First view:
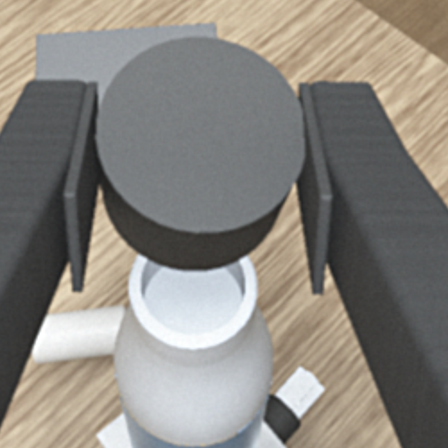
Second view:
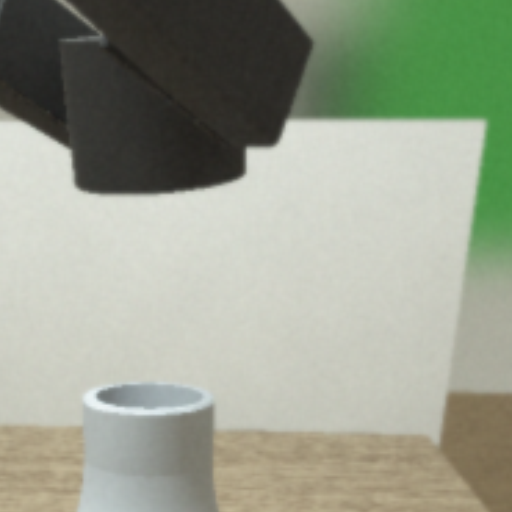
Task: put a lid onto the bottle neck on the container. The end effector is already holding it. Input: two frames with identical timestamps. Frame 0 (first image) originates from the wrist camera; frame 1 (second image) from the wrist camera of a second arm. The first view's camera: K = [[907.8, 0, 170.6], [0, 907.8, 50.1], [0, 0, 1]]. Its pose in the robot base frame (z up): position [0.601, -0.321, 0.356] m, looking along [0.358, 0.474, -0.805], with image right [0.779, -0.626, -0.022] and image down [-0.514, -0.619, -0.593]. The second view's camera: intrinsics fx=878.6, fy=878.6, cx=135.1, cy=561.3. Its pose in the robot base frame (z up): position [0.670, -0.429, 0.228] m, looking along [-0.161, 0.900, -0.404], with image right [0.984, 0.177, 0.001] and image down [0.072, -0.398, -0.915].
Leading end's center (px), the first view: (192, 180)
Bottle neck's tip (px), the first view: (193, 283)
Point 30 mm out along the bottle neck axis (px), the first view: (192, 212)
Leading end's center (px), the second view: (160, 178)
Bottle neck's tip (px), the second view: (148, 395)
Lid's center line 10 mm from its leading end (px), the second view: (156, 113)
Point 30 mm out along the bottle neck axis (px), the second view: (150, 222)
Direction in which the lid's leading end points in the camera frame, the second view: [0.08, 0.84, 0.53]
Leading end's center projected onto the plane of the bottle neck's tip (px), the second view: (157, 394)
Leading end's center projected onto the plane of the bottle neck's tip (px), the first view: (193, 272)
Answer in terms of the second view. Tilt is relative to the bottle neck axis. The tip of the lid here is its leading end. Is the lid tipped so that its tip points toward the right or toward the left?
Its tip points toward the right.
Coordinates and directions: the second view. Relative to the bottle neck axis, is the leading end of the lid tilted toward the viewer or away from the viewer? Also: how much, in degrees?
9° away
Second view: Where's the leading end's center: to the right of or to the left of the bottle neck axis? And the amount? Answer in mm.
2 mm right
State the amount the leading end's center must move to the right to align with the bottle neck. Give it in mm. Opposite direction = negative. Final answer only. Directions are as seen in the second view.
-2
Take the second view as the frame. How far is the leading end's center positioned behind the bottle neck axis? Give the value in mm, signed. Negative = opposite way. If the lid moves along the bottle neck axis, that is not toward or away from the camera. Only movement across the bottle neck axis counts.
1
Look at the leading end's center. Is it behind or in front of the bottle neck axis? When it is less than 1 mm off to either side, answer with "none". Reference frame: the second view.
Behind
